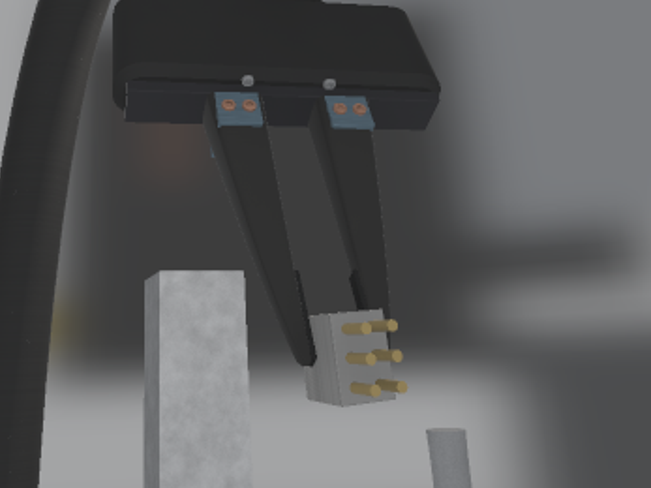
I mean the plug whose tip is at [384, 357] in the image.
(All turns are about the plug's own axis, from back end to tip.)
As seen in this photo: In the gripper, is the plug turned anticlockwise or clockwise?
anticlockwise

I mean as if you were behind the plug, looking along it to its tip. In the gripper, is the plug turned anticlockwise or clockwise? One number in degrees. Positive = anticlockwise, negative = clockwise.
-4

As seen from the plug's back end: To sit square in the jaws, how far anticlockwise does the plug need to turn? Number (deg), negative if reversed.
4
